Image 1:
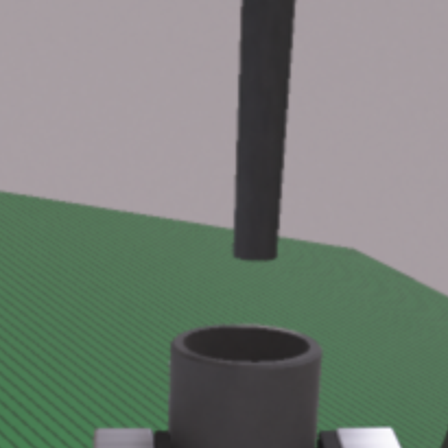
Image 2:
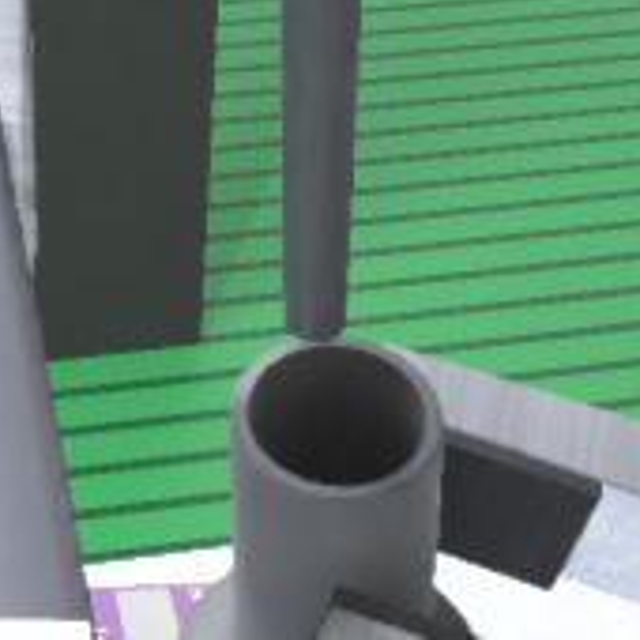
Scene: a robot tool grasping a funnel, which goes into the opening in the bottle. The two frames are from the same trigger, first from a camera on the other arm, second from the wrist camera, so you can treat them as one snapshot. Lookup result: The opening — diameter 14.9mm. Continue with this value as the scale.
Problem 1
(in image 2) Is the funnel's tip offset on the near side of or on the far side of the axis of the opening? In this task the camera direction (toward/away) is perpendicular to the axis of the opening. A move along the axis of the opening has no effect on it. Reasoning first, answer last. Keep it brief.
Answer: Image 2: tip at x=314, y=319, opening at x=336, y=414
Image 1: tip at x=254, y=256, opening at x=246, y=343
Let g be the gap along the axis, d the offset away from image 2's camera, and s the offset to the right in image 2
s ≈ -1.9 mm
In image 2 it looks 7.3 mm out along the axis: 0.65 g + 0.76 d = 7.3
In image 1 it looks 10.2 mm out along the axis: 0.96 g + 0.08 d - 0.27 s = 10.2
Solving: g = 10.0 mm, d = 1.0 mm
Final answer: Far side
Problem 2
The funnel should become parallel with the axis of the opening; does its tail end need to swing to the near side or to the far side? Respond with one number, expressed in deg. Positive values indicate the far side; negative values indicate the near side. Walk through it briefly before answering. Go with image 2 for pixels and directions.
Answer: Tip at x=314, y=319
30 mm back along its center line: x=320, y=44
If it were straight, that would be at x=319, y=44
The difference has a component of 0.1 px to the far side
At about 8.93 px/mm, that's 0.1 / 8.93 = 0.0 mm
Its tail end leans asin(0.0 / 30) = 0° that way
Final answer: 0
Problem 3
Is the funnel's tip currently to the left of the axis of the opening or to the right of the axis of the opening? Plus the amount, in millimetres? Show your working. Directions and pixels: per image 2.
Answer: Tip at x=314, y=319, opening at x=336, y=414
Gap along the axis ≈ 10.0 mm
Pushed straight in, it lands at x=313, y=401
Its miss has a component of 22.8 px left
Scale that way ≈ 12.07 px/mm
Offset = 22.8 / 12.07 = 1.9 mm
Final answer: Left, 1.9 mm
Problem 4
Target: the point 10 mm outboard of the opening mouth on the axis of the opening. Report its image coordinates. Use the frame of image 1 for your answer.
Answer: x=250, y=260
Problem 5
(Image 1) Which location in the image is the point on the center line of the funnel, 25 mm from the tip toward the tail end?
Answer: x=266, y=35
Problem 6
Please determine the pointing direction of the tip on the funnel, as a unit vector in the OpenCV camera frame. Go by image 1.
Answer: [0.00, 0.94, 0.34]
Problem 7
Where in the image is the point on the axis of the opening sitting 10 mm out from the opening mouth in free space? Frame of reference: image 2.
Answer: x=338, y=331
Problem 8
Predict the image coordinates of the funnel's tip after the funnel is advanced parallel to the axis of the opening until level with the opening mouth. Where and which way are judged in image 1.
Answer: x=250, y=338
